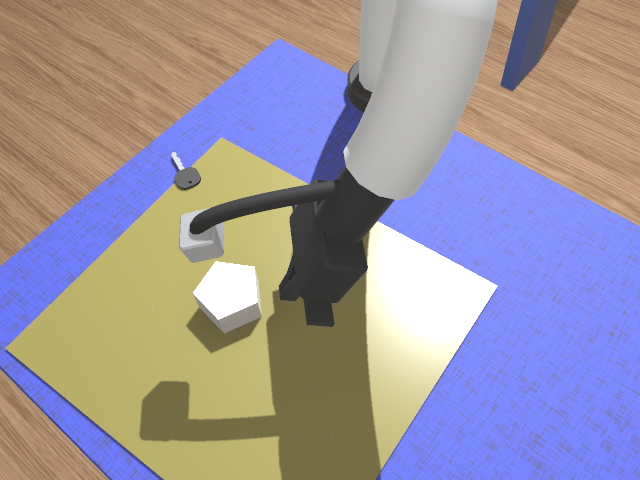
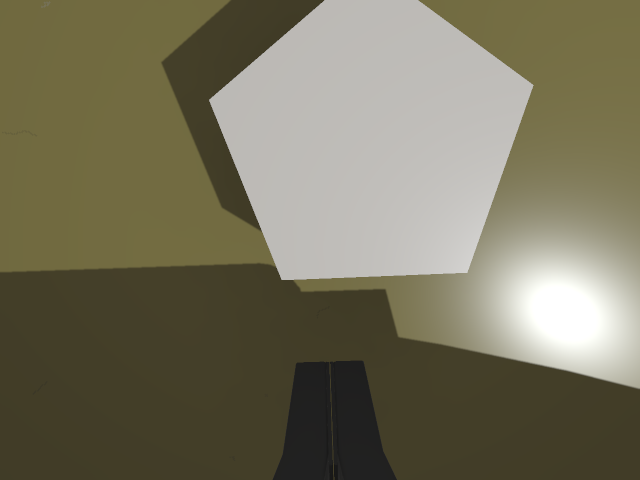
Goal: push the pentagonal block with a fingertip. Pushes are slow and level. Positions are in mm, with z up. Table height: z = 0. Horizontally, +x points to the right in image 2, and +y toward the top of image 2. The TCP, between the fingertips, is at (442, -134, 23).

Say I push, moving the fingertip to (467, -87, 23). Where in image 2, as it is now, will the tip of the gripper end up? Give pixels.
(441, 188)

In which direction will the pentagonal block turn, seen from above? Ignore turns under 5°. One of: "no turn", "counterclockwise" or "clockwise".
counterclockwise
